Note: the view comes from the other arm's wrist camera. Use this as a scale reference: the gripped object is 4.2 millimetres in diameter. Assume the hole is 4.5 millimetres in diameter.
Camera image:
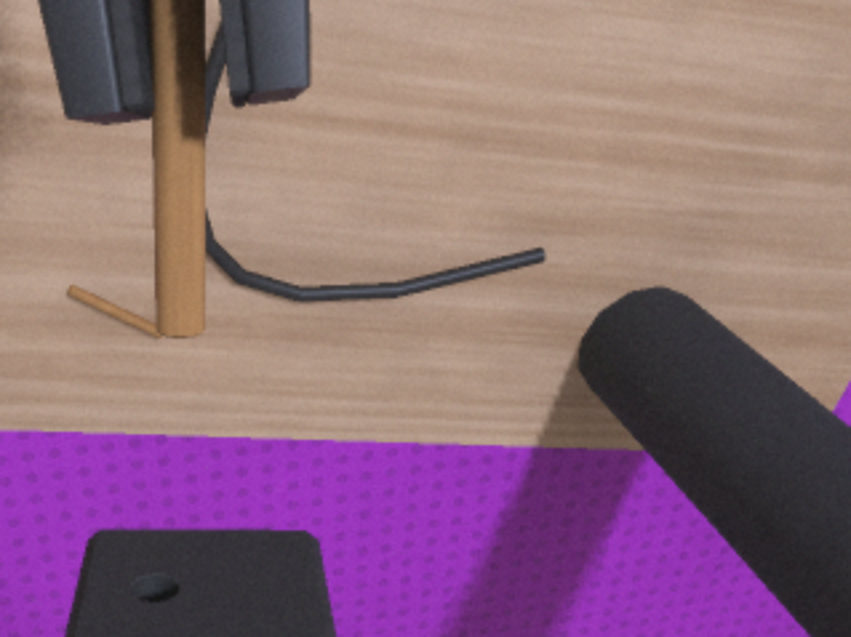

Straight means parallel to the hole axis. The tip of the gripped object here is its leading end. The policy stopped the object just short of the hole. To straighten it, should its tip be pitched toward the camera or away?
Its tip should be pitched away from the camera.

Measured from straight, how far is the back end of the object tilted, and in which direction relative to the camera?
2°, away from the camera

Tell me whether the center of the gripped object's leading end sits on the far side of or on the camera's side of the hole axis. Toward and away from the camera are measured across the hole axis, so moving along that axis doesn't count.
Far side

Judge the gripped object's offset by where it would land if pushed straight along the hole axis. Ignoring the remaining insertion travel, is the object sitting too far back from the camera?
Yes.
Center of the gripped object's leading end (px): (180, 331)
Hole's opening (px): (154, 587)
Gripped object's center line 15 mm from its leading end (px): (178, 151)
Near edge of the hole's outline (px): (154, 601)
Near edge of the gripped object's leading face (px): (181, 339)
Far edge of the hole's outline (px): (154, 574)
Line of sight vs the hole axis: 57°
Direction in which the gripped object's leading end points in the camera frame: [0.00, 0.92, 0.39]
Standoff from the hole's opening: 24.6 mm
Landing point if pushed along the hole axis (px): (183, 575)
